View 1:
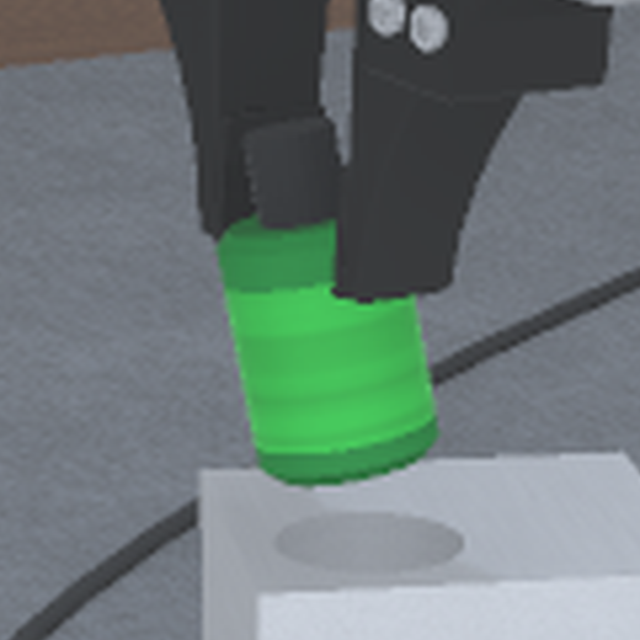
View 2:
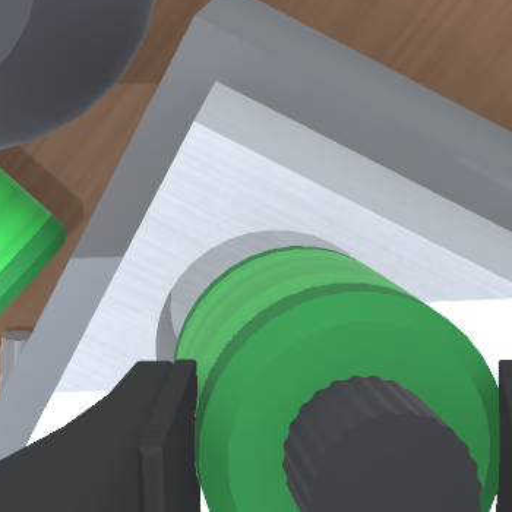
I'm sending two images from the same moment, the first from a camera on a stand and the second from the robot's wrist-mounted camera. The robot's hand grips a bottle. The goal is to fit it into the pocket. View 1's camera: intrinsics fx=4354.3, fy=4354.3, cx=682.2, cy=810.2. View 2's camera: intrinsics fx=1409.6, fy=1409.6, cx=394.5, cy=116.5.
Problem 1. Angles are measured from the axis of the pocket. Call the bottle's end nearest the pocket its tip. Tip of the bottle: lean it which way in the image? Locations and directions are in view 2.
Right

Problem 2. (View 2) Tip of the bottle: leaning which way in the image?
Left

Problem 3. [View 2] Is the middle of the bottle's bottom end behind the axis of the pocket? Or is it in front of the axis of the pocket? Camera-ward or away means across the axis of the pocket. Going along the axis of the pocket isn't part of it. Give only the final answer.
in front

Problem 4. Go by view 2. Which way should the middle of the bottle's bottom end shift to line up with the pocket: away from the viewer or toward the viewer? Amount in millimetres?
2 mm away

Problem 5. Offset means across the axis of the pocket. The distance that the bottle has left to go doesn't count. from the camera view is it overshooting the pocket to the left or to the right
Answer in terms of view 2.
to the right

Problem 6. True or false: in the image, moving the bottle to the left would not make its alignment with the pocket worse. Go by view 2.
True

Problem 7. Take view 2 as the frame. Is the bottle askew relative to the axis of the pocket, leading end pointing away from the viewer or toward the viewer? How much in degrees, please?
7° away
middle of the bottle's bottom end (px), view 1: (351, 463)
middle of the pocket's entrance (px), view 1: (369, 542)
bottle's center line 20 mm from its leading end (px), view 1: (324, 320)
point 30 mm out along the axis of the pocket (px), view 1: (370, 328)
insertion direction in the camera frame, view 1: [-0.03, 0.93, 0.38]
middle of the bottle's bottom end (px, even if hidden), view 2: (294, 365)
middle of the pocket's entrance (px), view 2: (276, 346)
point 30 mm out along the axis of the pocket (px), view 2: (268, 451)
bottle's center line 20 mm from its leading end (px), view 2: (329, 411)
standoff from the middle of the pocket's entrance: 11 mm
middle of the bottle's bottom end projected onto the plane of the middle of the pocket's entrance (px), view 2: (295, 333)
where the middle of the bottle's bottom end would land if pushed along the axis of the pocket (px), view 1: (351, 540)

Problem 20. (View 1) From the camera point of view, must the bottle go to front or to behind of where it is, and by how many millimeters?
To front, 1 mm

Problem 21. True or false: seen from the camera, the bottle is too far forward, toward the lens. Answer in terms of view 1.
False

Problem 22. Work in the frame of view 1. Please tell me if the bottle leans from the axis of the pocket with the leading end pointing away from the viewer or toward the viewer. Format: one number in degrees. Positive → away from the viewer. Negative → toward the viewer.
-3

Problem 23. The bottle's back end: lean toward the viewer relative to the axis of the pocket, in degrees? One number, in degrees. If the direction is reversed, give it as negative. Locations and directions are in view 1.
-3
